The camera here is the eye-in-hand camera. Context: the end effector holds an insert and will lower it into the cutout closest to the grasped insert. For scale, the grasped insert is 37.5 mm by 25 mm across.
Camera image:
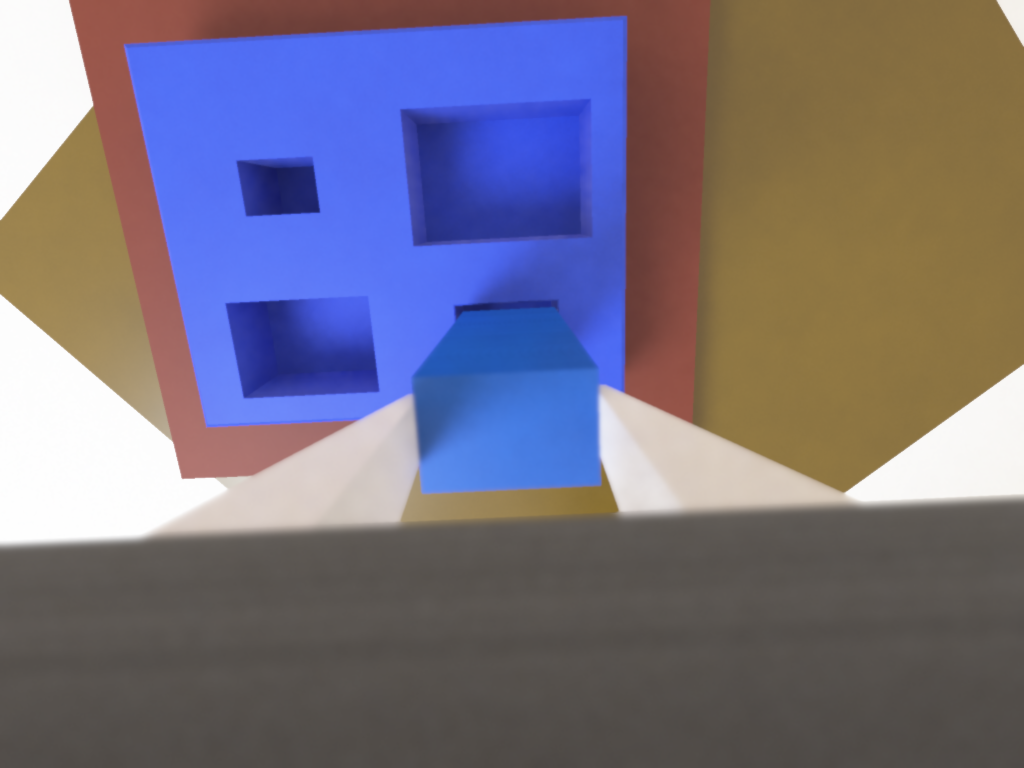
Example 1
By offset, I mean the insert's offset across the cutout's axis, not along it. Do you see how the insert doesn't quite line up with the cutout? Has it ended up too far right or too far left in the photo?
It's ended up too far right.

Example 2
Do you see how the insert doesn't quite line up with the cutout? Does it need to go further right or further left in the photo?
It needs to go further left.

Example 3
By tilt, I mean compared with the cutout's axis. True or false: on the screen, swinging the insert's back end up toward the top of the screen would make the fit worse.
True

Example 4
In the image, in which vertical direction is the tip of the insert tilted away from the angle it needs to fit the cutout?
Down
